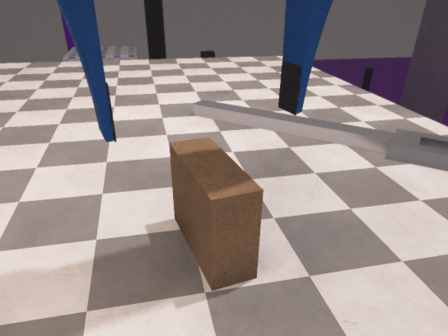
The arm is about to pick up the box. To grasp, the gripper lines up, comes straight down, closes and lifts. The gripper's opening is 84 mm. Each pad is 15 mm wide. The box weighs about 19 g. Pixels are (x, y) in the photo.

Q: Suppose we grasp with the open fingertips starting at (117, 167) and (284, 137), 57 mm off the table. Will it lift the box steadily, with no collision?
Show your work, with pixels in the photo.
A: Way in: clear.
Between the pads: nothing. They close 7 mm short of it.
Answer: No.
